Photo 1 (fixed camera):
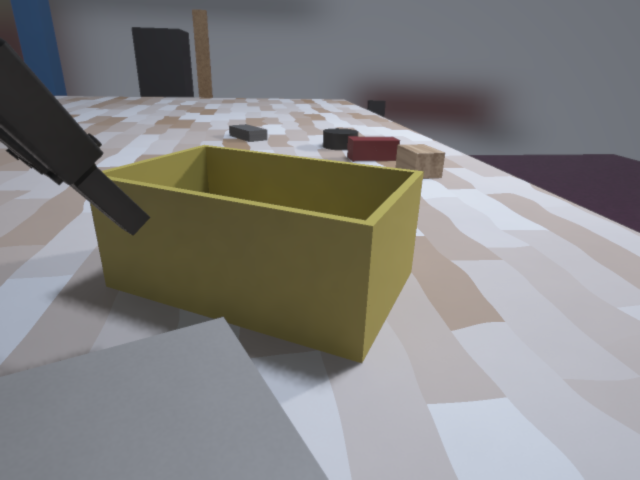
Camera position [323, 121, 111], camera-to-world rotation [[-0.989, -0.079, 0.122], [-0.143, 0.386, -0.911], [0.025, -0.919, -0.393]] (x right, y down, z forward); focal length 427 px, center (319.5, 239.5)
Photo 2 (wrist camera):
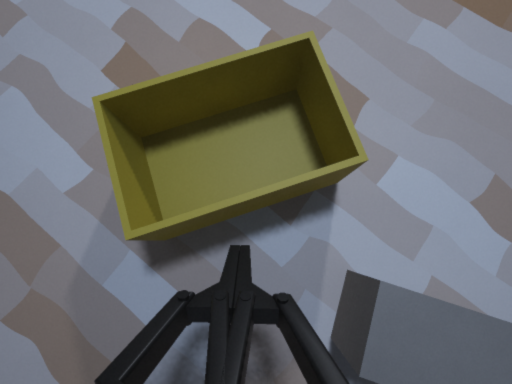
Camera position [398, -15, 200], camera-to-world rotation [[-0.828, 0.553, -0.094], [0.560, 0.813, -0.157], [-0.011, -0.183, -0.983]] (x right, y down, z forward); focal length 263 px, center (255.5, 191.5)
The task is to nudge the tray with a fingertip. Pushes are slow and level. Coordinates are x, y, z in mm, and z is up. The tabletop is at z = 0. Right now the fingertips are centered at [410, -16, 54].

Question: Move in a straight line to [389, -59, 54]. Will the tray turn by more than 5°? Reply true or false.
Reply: false

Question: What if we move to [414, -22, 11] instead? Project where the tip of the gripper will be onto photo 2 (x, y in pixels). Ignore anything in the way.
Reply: [234, 244]

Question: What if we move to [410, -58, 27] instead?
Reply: [208, 197]
